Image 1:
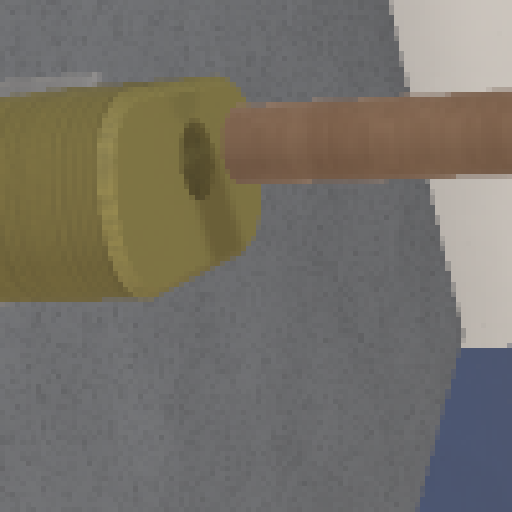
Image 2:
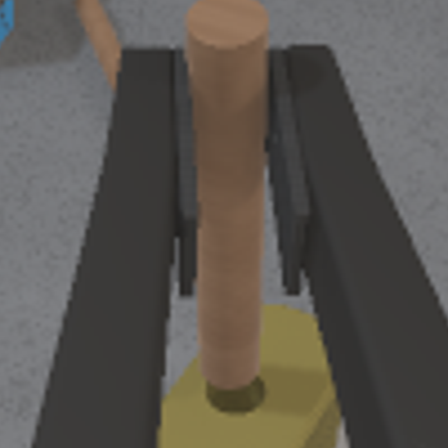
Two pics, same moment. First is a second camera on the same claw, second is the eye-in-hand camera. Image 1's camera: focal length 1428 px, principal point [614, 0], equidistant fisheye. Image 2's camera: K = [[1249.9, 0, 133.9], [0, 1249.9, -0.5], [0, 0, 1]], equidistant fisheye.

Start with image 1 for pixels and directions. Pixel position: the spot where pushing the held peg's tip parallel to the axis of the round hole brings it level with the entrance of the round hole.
[197, 148]

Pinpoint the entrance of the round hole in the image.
[197, 160]

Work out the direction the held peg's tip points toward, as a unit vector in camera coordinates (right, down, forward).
[-0.97, 0.07, 0.22]

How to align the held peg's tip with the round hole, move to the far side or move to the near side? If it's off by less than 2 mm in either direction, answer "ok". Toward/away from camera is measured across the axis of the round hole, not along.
ok

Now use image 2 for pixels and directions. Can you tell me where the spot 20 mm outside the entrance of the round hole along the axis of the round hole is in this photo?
[239, 319]

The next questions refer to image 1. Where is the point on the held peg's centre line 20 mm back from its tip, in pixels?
[375, 139]

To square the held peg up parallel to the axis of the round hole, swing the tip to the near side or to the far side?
near side

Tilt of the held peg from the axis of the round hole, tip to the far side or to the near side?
far side

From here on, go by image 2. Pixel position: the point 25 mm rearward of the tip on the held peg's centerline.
[229, 280]

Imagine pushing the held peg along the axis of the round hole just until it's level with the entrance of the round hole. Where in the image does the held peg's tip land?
[228, 386]

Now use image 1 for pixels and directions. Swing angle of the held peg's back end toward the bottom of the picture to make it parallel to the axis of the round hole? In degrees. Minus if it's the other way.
-2

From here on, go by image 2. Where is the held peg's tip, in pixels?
[229, 363]

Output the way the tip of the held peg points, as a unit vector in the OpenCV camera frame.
[0.06, 0.76, 0.64]

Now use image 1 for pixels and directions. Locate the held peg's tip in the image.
[241, 145]

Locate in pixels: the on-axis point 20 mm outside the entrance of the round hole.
[334, 150]

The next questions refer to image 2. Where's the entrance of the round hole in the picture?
[235, 390]

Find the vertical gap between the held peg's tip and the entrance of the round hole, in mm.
7

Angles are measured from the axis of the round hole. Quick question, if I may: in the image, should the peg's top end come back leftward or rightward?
It should come back 2° rightward.

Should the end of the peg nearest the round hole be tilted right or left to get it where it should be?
left

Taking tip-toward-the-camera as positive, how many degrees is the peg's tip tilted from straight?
-6 degrees

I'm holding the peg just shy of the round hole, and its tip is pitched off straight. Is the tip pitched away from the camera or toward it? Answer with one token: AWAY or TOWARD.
AWAY

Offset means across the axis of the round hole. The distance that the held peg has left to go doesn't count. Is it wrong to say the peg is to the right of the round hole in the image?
Yes

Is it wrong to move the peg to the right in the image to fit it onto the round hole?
No
